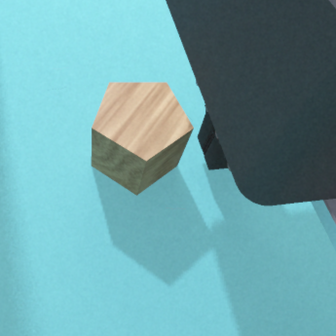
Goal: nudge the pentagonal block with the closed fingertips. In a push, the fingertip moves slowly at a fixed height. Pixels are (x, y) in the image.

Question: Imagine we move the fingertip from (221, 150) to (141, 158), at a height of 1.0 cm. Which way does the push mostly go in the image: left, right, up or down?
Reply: left

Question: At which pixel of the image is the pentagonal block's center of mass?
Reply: (137, 135)

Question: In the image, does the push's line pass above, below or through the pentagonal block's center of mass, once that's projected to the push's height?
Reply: Below it

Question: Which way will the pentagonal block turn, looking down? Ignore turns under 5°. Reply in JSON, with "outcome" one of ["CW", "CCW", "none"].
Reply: {"outcome": "CW"}
